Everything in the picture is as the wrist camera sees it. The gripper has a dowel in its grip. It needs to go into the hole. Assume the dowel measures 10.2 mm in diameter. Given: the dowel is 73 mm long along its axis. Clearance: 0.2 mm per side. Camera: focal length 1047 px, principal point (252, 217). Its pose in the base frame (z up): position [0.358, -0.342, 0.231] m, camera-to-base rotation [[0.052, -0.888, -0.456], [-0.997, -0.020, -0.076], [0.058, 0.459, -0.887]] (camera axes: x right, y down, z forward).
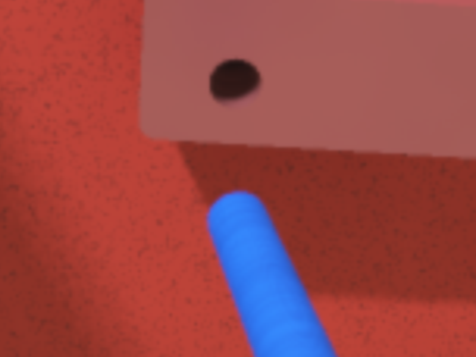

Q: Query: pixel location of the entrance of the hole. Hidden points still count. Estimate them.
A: (235, 83)
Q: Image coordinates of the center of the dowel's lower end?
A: (236, 218)
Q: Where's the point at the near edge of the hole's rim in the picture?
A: (232, 58)
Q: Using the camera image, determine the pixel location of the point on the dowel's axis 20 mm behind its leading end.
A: (261, 276)
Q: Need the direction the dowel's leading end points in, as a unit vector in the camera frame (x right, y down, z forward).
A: [-0.20, -0.44, 0.88]
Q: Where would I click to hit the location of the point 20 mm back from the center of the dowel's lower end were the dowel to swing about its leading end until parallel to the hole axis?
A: (242, 279)
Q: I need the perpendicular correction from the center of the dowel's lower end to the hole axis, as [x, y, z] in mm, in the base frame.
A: [8.1, -1.3, 0.0]
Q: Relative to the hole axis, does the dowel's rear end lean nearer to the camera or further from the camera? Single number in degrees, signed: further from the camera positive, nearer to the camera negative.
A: 0
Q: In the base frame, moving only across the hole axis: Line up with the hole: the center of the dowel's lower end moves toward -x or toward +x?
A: +x
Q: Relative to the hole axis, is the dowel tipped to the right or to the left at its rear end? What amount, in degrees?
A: 8° right
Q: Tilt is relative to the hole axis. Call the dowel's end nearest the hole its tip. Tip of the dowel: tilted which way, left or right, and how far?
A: 8° to the left
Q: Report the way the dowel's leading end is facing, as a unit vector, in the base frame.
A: [-0.02, 0.14, -0.99]
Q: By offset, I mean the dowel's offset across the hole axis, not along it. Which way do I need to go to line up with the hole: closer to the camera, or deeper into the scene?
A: Closer to the camera.
